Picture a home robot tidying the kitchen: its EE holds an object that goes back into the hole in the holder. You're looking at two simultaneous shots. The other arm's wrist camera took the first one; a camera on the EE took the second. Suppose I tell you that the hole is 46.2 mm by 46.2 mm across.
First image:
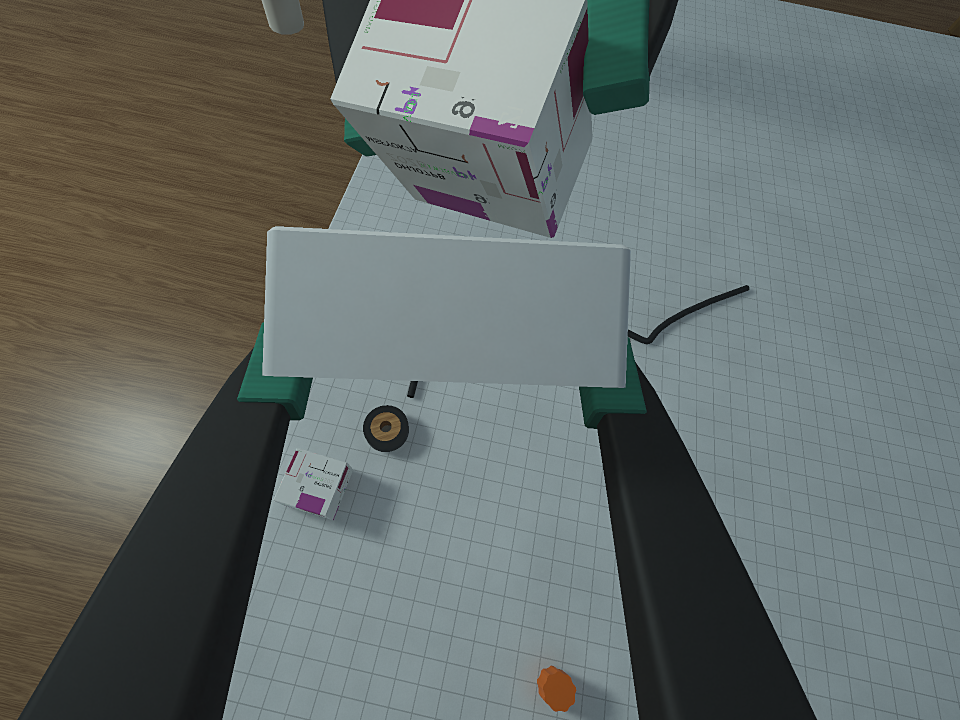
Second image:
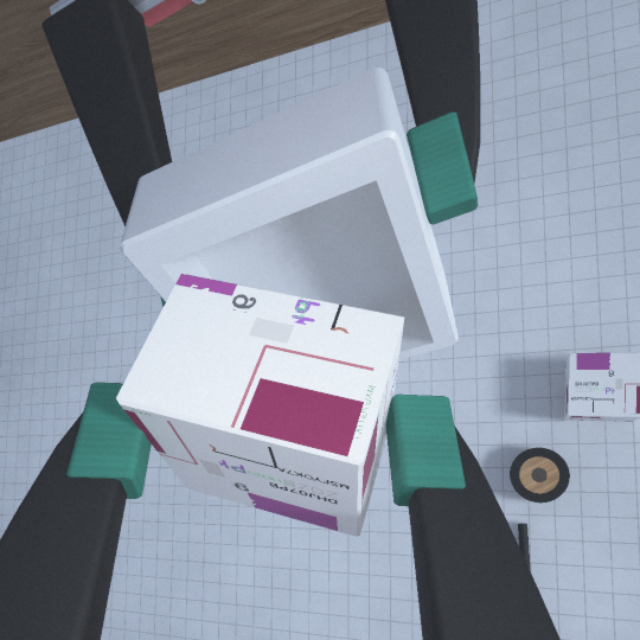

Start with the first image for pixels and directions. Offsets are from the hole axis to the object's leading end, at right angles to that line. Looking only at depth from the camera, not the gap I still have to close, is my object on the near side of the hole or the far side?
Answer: It's on the near side.
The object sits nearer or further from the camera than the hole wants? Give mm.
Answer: Nearer, 4.6 mm.
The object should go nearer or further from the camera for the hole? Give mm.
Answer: Further, 4.6 mm.
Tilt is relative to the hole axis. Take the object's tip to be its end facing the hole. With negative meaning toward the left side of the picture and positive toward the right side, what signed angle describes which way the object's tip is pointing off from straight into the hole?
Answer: -19.3°
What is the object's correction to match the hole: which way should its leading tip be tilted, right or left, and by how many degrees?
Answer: Right, 19.3 degrees
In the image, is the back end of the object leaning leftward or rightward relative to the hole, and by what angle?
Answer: Rightward, 19.3°
